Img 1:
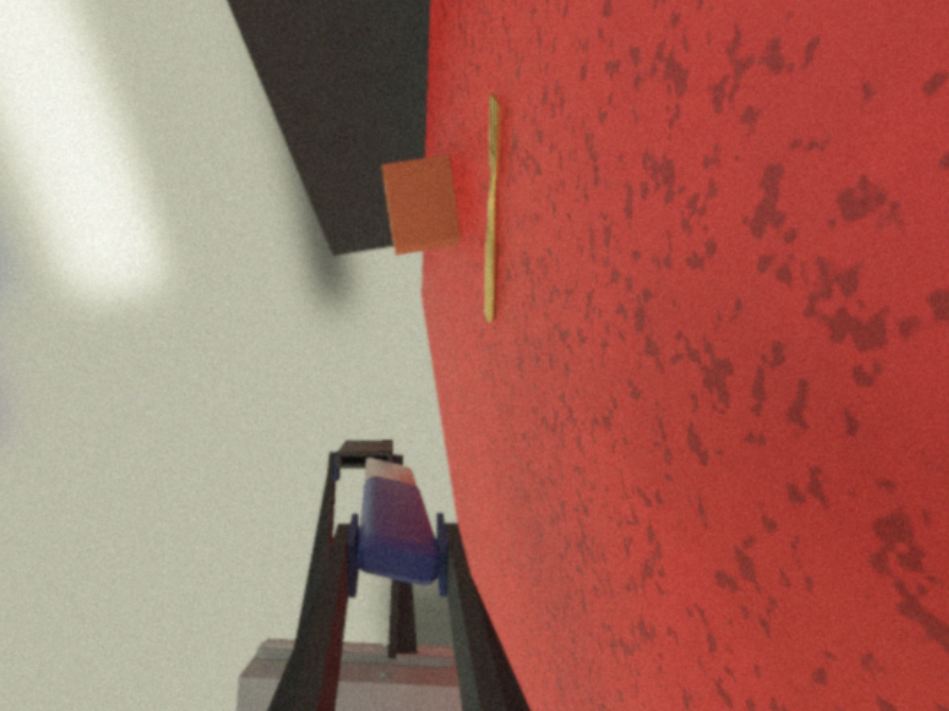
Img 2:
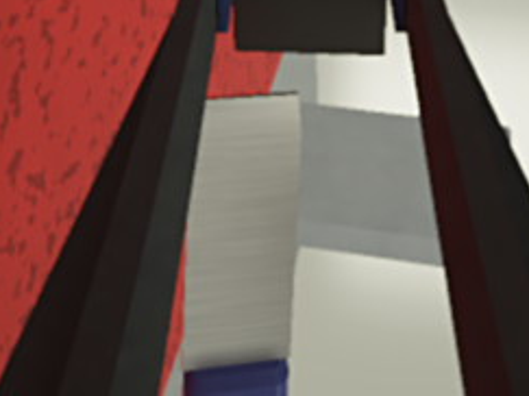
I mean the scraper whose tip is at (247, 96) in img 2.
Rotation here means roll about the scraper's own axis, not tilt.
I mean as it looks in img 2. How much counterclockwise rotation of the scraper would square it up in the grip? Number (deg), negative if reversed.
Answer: -14.0
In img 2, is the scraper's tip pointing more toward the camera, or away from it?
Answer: toward
